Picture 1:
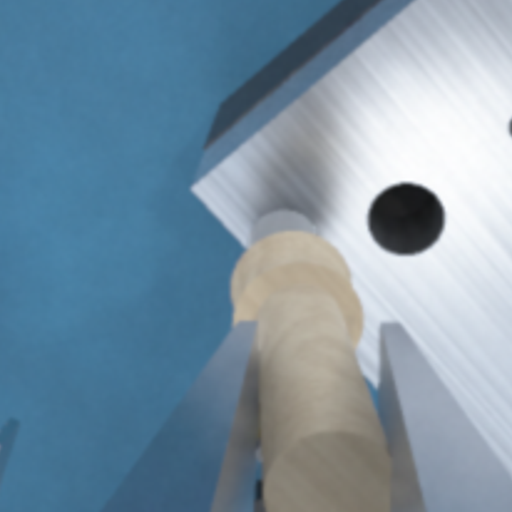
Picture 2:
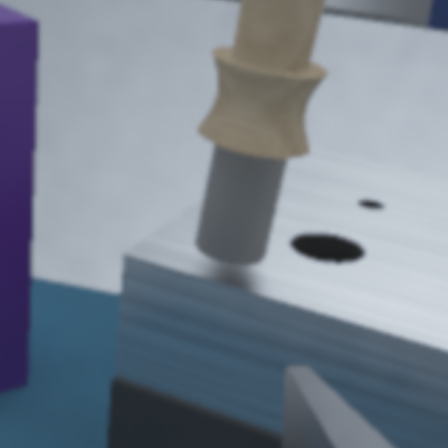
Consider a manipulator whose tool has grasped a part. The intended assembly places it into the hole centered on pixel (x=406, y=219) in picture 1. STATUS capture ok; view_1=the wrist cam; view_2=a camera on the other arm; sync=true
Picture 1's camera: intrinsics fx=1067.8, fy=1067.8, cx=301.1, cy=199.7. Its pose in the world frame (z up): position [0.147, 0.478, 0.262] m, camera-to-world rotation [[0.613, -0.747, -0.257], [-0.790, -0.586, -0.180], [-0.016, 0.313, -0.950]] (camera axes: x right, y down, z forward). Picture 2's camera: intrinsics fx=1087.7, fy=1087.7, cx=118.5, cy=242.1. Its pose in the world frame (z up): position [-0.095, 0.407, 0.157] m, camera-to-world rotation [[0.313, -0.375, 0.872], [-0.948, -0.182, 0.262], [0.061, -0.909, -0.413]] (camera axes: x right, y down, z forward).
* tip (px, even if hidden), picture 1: [283, 243]
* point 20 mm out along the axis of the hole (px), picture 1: [415, 257]
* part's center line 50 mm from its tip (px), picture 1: [306, 364]
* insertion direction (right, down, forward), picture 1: [0.02, -0.31, 0.95]
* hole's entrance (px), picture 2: [327, 247]
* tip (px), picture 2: [229, 251]
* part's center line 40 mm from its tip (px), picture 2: [274, 39]
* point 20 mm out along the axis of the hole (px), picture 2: [342, 151]
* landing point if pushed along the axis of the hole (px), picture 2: [227, 266]
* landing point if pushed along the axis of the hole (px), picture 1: [283, 237]
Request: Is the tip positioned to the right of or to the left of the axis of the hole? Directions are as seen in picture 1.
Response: left
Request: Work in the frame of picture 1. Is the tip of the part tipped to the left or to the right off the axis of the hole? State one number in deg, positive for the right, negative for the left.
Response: -6
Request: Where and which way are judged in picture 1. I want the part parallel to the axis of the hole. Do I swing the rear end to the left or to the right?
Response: left
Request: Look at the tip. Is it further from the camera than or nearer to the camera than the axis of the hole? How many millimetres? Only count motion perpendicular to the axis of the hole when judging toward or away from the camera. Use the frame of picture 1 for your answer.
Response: further, 2.0 mm
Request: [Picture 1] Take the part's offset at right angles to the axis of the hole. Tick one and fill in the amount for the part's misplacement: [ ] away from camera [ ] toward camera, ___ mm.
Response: Away from camera, 2.0 mm
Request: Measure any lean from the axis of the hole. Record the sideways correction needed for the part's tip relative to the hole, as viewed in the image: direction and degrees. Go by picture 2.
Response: Right, 5°
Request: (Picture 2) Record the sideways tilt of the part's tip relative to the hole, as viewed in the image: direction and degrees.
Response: Left, 5°
